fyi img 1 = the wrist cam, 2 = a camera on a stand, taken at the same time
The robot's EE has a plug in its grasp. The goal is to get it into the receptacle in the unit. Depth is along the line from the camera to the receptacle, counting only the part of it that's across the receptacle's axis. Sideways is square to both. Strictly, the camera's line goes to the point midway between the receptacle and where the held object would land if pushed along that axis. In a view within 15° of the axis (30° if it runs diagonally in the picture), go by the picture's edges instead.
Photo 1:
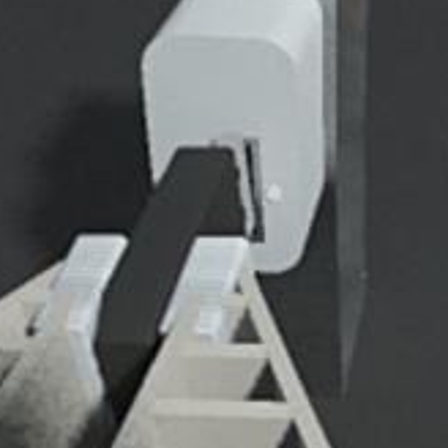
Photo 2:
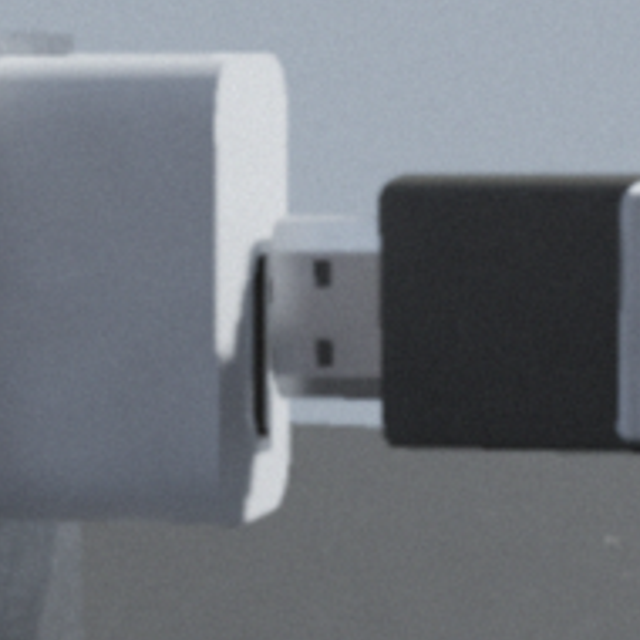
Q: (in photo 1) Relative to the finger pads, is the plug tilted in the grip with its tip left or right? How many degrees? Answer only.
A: 0°
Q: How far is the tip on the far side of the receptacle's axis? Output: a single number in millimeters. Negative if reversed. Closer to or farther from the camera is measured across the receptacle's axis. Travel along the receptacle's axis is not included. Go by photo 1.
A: -3
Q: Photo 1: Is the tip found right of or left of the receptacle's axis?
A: left
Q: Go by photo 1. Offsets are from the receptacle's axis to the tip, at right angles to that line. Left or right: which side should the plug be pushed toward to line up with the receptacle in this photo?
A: right
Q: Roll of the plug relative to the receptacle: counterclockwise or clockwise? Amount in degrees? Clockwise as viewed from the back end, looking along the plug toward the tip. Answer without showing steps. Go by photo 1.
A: counterclockwise, 4°
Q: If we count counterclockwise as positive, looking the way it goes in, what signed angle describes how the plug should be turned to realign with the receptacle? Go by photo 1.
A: -4°
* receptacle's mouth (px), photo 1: (236, 190)
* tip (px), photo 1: (232, 177)
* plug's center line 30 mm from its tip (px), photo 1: (173, 318)
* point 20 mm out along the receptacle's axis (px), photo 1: (200, 278)
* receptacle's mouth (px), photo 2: (259, 347)
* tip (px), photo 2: (277, 309)
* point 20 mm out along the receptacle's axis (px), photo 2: (512, 350)
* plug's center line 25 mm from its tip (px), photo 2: (596, 312)
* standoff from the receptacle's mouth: 1 mm
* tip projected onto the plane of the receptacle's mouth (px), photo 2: (258, 308)
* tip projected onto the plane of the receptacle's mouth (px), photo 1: (235, 171)
